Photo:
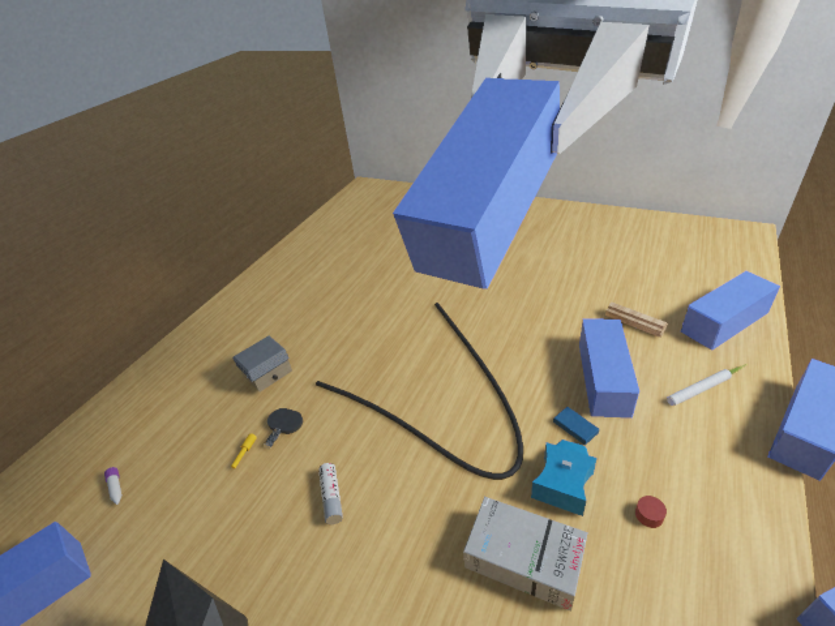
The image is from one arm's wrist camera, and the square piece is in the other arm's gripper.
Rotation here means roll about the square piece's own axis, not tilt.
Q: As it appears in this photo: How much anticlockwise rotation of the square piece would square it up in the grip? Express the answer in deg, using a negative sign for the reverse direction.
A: -4
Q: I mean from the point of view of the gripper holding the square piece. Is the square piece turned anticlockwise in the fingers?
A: no
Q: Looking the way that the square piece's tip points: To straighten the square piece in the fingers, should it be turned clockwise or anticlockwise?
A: anticlockwise
